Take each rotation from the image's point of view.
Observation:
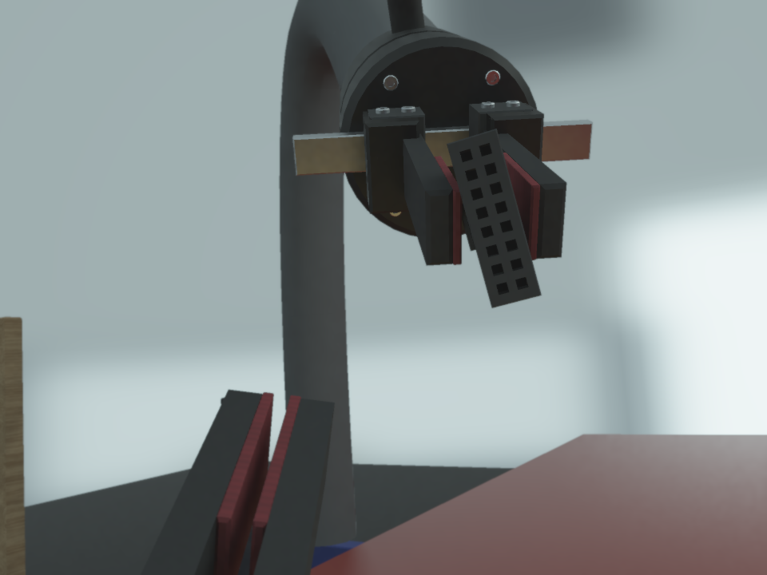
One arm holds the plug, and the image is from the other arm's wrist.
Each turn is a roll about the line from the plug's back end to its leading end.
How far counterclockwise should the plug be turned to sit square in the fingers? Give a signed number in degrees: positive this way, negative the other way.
-13

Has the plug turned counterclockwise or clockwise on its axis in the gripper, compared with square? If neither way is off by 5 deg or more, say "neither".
Counterclockwise
